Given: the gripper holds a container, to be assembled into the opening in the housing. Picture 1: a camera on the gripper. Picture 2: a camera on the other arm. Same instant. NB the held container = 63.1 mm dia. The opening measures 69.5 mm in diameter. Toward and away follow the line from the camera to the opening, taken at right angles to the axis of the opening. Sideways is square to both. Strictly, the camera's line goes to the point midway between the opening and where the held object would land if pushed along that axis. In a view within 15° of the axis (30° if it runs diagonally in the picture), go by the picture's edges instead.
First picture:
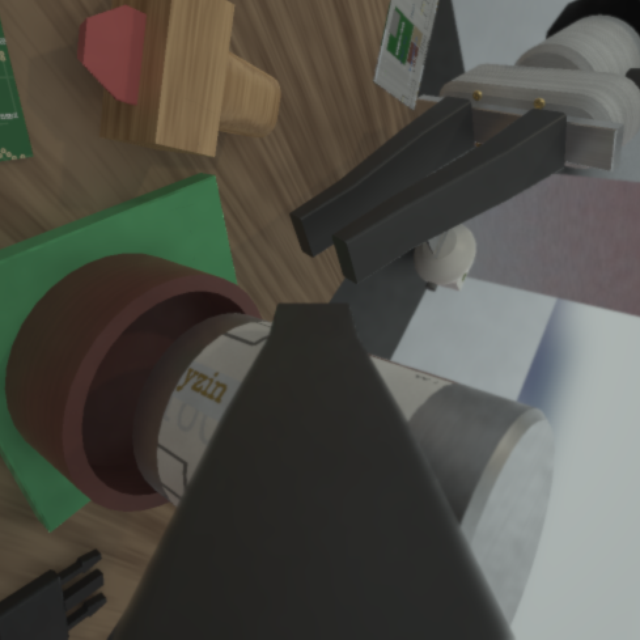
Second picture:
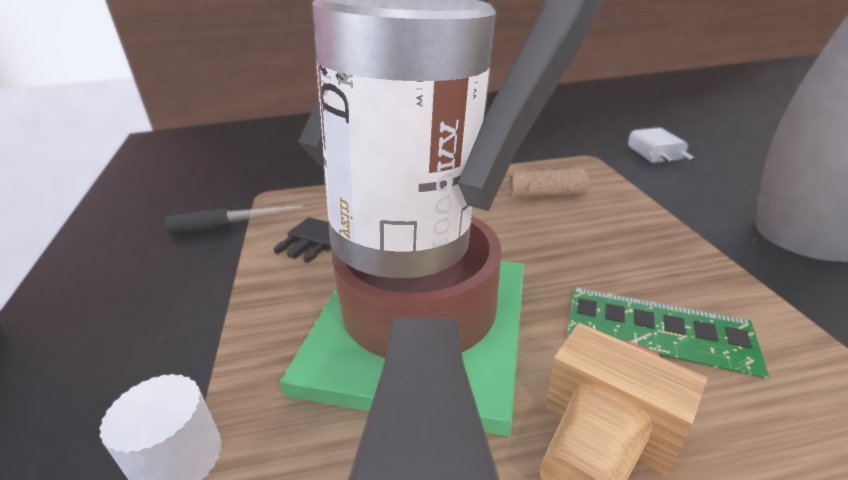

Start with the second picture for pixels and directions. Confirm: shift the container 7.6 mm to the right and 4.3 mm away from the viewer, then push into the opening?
Not yet. Swing the container's back end 5° to the left, pivoting on its leading end. Then make that move, and guide it straight in.
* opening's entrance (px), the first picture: (183, 393)
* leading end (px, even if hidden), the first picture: (215, 403)
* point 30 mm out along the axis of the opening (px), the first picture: (248, 429)
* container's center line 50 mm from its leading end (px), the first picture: (331, 463)
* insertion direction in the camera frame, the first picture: [-0.78, -0.23, 0.58]
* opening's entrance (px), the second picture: (416, 246)
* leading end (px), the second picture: (399, 239)
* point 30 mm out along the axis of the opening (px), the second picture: (413, 189)
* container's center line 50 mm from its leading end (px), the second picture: (402, 134)
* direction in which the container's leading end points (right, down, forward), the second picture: [-0.05, 0.84, 0.54]
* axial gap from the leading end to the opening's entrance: 7.0 mm
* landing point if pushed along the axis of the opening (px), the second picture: (400, 252)
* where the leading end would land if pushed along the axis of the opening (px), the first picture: (202, 395)
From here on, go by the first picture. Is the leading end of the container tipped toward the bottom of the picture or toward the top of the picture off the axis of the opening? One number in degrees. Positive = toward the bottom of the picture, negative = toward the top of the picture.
1
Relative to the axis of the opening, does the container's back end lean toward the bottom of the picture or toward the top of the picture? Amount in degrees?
up, 1°
